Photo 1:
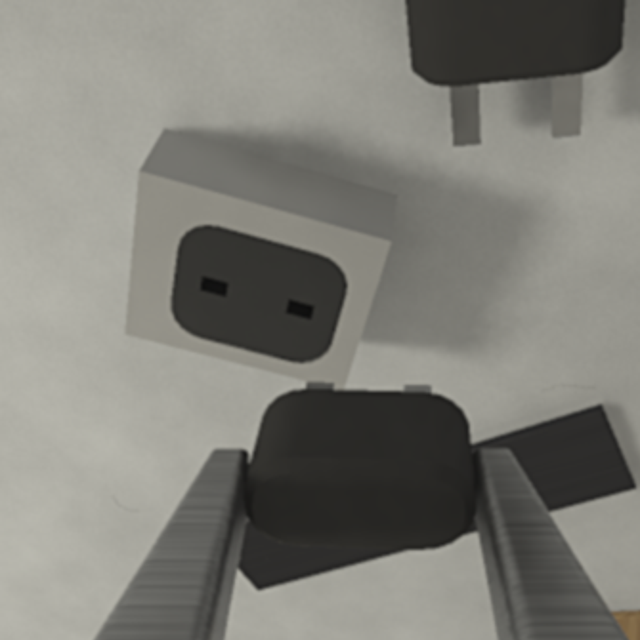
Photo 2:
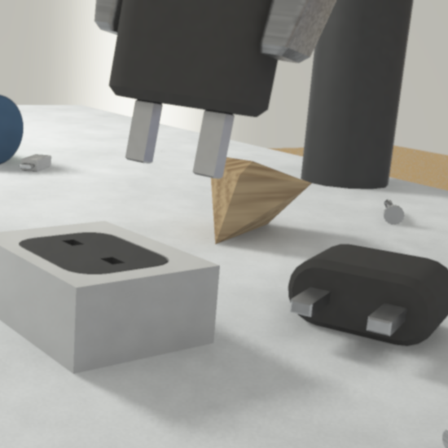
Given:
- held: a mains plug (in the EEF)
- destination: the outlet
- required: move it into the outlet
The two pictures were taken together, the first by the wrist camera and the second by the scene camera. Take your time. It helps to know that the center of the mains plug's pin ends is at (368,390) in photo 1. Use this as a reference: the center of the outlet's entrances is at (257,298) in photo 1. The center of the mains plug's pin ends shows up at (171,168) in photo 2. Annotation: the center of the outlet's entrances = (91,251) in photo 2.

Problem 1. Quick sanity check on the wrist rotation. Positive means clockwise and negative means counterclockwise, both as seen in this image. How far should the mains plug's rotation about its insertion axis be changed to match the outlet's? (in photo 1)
15°
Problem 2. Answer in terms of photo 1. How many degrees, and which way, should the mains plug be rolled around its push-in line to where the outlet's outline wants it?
15° clockwise.
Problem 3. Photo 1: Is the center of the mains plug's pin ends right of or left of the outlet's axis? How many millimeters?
30.5 mm right
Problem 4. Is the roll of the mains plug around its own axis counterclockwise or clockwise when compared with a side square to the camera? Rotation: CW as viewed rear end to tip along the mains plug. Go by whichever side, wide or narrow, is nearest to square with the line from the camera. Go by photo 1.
Counterclockwise
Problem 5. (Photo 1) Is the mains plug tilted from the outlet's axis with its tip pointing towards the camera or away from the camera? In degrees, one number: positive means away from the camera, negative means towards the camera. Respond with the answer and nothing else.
9
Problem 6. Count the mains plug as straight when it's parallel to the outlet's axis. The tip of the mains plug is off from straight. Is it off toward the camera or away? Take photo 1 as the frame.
away
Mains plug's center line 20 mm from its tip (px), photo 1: (364,438)
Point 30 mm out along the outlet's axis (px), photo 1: (234,371)
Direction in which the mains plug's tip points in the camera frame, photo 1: [0.05, -0.58, 0.81]
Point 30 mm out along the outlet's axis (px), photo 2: (95,149)
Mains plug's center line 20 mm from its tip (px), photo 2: (186,90)
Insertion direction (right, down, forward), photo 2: [-0.03, 0.97, 0.24]
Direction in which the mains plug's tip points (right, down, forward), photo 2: [-0.16, 0.97, 0.16]
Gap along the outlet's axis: 29.1 mm
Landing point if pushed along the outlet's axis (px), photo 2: (164,277)
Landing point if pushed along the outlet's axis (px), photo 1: (378,317)
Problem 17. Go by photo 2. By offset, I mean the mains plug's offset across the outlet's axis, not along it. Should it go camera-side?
No.
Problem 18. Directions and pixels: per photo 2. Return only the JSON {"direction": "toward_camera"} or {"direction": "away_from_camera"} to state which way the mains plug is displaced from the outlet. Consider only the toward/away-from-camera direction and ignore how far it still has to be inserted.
{"direction": "toward_camera"}
